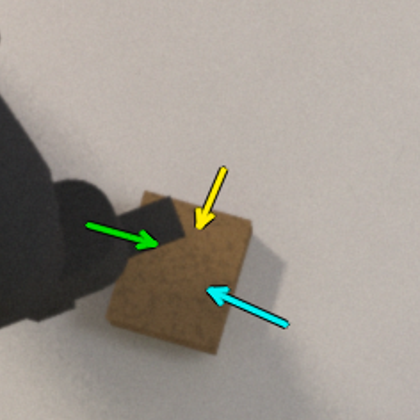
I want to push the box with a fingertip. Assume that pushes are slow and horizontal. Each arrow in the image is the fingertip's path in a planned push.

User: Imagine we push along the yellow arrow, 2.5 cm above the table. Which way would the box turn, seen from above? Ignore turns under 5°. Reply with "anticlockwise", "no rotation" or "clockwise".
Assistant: no rotation
